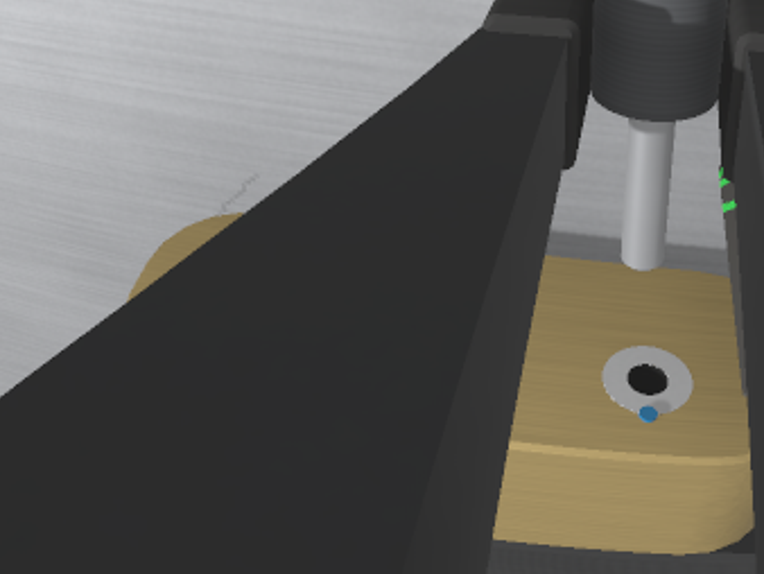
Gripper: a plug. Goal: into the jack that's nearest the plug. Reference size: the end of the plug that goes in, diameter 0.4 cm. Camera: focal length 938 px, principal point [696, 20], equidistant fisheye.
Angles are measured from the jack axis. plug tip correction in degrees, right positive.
-5

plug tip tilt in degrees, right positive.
5

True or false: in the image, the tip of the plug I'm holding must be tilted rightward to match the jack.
False

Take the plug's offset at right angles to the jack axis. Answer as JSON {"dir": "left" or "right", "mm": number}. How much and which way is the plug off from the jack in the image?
{"dir": "left", "mm": 3}

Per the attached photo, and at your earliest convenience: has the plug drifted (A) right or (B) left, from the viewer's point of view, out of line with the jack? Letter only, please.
B

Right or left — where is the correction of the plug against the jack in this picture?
Right

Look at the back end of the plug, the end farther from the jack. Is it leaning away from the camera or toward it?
Away

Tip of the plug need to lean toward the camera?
No

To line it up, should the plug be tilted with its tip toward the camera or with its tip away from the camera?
Tilt it 5° with its tip away from the camera.

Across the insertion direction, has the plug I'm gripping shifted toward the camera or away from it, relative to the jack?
It has shifted toward the camera.

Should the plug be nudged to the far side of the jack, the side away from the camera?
Yes

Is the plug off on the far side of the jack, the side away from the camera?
No
